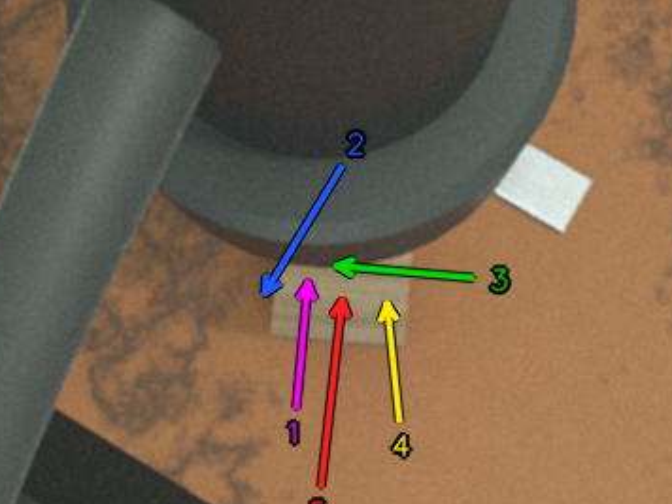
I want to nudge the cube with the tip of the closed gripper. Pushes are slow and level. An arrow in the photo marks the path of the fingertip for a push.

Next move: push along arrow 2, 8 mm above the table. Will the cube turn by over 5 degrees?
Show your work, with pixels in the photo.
The push goes from (341, 166) to (264, 293).
In the photo, it goes mostly down.
The center of mass is at (344, 281).
The push's line passes left of the center of mass.
Pushing down, left of the center of mass, turns it counterclockwise.
Answer: Yes
